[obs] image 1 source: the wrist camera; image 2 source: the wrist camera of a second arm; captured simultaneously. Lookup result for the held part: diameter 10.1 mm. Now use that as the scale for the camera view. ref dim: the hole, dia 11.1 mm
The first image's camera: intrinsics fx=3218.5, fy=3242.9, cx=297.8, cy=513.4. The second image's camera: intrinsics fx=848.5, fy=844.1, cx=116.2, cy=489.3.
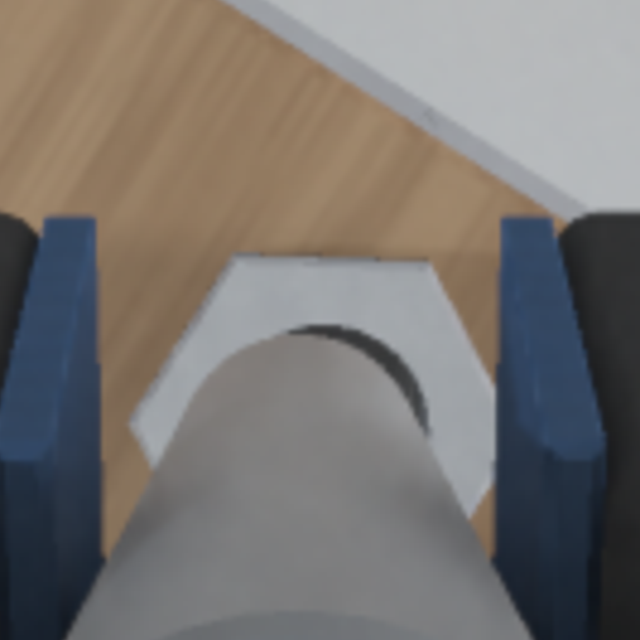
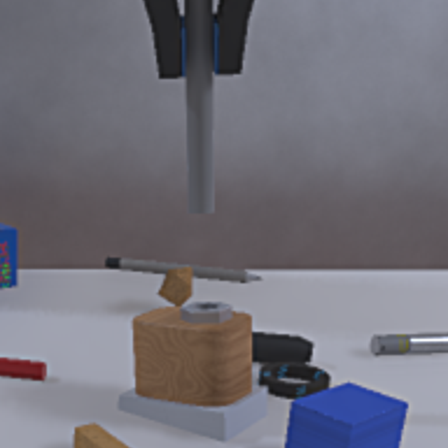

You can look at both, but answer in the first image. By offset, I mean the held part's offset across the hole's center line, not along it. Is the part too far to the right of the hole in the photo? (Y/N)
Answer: N

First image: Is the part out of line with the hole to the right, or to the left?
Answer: left

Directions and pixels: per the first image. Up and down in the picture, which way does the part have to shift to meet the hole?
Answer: Down

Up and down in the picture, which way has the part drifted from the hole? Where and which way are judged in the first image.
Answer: Up

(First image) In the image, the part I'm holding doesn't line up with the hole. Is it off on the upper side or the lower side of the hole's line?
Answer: upper
